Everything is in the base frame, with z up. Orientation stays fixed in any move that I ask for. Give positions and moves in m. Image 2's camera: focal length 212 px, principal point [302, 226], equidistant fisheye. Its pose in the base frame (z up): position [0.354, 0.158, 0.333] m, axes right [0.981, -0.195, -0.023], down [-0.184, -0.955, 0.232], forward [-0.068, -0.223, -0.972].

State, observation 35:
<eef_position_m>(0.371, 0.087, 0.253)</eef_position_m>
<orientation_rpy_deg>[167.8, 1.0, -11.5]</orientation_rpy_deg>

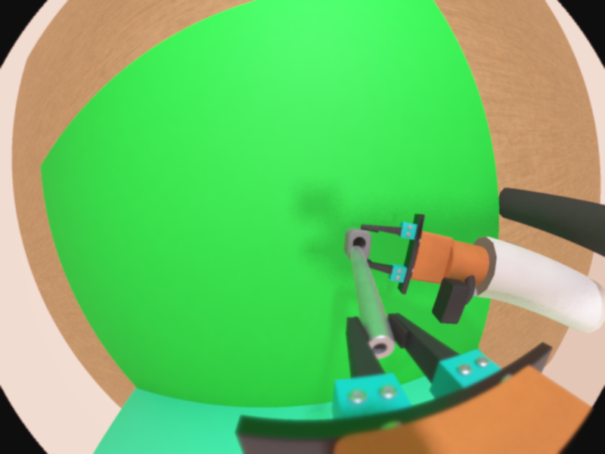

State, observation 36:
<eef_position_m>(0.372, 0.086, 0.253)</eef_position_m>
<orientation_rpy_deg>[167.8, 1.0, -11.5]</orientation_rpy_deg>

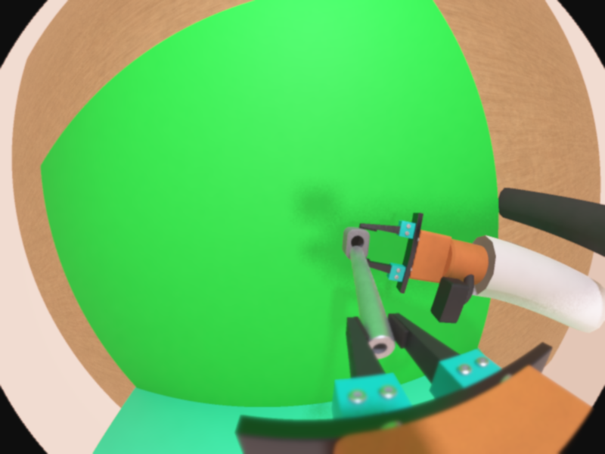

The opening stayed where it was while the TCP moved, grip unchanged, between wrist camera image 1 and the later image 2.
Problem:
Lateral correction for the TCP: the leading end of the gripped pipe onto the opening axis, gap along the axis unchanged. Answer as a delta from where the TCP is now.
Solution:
(0.003, 0.009, -0.002)
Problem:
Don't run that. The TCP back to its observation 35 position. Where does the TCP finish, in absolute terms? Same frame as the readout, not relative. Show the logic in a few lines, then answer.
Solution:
Now at (0.372, 0.086, 0.253)
Move by (-0.001, 0.001, 0.000)
x: 0.372 - 0.001 = 0.371
y: 0.086 + 0.001 = 0.087
z: 0.253 + 0.000 = 0.253
Final answer: (0.371, 0.087, 0.253)
